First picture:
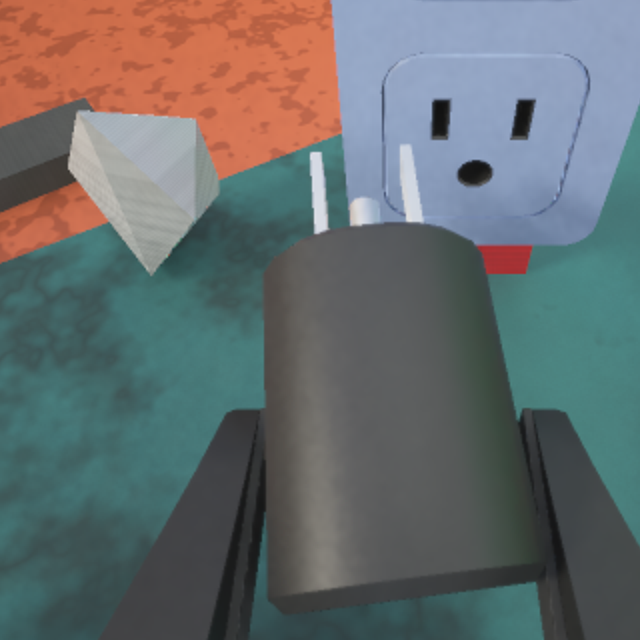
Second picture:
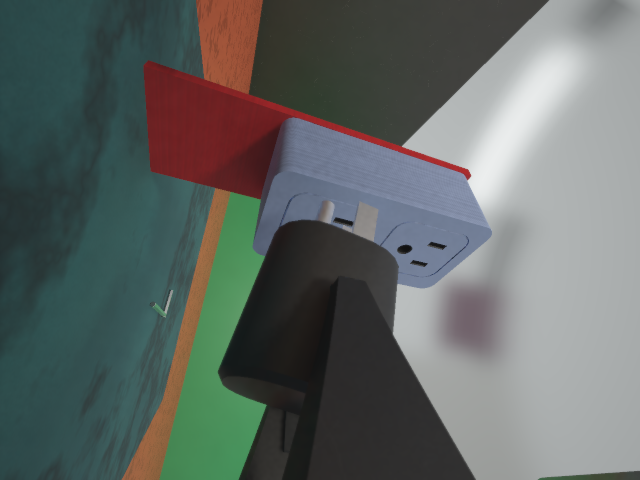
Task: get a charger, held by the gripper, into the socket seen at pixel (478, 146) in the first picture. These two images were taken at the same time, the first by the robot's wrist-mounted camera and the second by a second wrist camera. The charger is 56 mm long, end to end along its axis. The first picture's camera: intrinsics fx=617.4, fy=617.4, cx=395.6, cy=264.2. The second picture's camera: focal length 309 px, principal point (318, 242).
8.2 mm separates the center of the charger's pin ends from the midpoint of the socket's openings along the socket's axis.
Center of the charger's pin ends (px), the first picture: (362, 181)
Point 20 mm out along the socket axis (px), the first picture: (490, 237)
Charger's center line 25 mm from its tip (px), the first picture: (379, 333)
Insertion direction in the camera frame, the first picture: [0.00, -0.76, 0.65]
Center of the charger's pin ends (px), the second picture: (344, 211)
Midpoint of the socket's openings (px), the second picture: (324, 229)
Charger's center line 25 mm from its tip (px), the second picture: (328, 278)
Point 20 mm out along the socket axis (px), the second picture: (325, 273)
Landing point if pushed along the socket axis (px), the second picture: (343, 194)
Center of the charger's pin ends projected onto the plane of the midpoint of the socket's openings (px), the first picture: (364, 147)
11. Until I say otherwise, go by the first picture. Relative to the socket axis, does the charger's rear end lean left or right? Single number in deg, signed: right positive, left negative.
6
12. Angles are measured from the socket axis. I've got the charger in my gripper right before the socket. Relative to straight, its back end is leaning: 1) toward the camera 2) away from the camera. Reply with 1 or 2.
2
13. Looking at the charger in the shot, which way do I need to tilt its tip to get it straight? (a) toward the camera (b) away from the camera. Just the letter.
b
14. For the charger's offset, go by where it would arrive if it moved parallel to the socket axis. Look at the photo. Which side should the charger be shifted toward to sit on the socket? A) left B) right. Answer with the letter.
B
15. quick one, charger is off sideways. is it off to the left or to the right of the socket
to the left
